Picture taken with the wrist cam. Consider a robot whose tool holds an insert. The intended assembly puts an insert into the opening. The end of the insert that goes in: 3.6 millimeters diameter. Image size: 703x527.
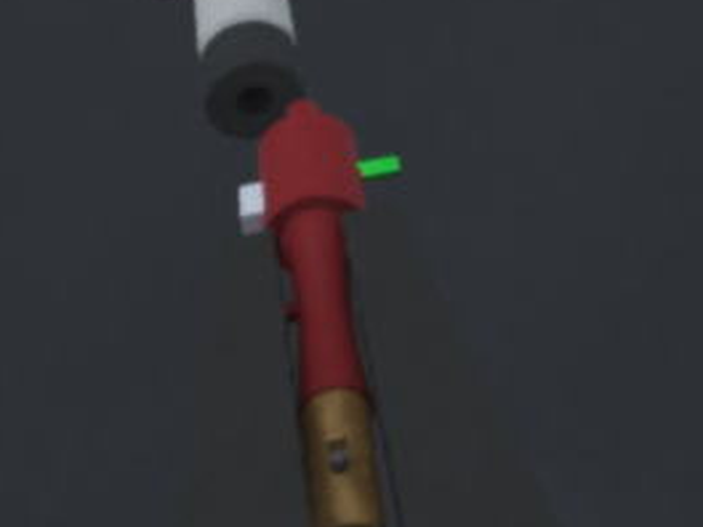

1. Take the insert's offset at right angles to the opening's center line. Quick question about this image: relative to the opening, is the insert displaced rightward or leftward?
It's displaced rightward.
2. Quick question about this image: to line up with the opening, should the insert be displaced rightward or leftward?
It should be displaced leftward.
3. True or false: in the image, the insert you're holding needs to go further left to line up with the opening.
True
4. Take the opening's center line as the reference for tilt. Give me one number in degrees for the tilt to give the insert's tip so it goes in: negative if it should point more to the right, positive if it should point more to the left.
+3°
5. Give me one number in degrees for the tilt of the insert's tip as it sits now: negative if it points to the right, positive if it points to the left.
-3°
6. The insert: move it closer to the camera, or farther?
Farther
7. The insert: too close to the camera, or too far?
Too close
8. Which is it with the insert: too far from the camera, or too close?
Too close to the camera, 0.9 mm.
